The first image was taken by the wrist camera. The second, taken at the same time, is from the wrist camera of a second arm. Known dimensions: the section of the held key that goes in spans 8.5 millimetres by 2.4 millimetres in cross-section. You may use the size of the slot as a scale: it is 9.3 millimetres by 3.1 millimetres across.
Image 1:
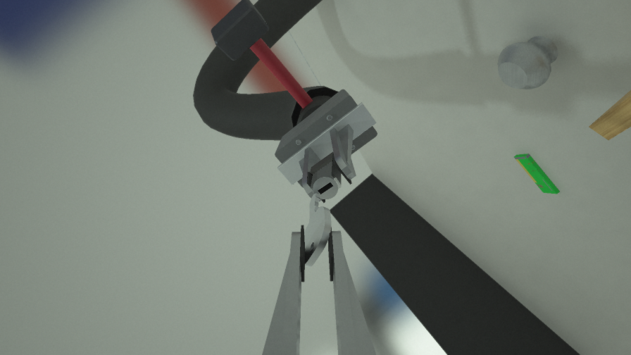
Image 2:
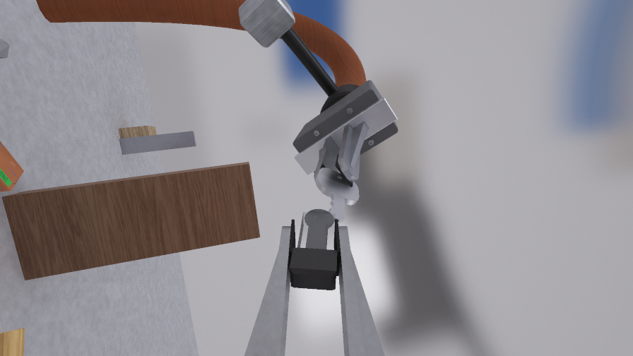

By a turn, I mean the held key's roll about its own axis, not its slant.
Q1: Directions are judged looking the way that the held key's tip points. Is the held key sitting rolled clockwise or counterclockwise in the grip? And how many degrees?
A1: 27° clockwise
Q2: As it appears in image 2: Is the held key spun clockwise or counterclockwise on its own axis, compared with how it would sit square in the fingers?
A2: Counterclockwise
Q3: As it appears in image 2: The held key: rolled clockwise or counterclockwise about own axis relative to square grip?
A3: Counterclockwise
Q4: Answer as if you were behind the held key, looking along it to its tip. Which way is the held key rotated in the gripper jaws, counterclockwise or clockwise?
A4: Clockwise
